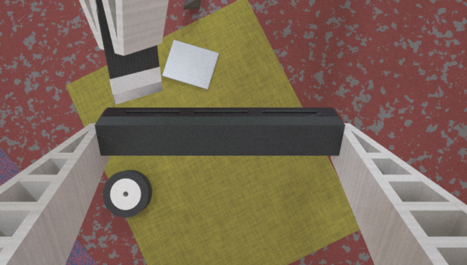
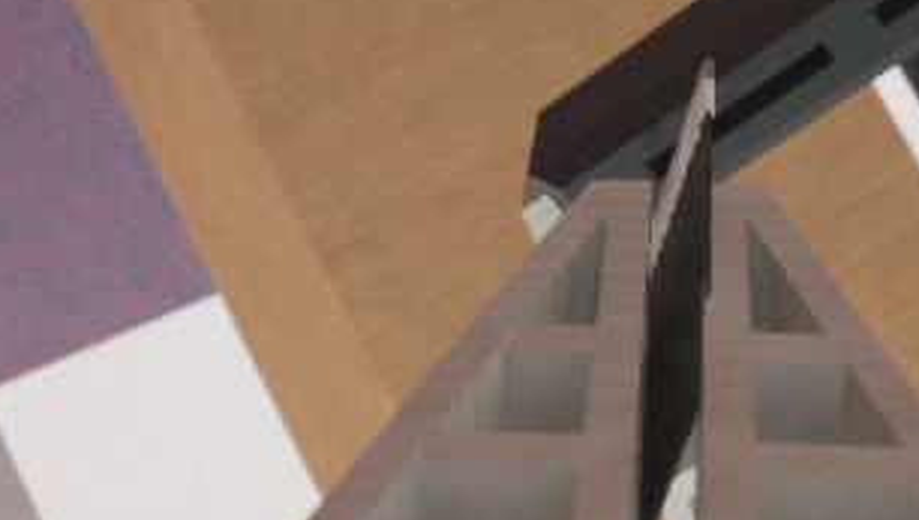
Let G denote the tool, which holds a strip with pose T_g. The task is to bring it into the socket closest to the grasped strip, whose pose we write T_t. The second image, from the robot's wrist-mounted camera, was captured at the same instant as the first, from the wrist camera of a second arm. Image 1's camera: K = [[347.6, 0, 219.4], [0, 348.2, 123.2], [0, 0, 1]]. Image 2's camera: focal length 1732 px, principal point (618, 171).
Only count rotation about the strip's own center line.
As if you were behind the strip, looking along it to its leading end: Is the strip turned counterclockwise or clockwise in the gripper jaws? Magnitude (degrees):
clockwise, 14 deg
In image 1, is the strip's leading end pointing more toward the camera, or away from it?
away
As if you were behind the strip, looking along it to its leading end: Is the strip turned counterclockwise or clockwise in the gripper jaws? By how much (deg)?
clockwise, 14 deg
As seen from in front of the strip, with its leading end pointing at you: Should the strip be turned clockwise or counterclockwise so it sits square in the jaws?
clockwise
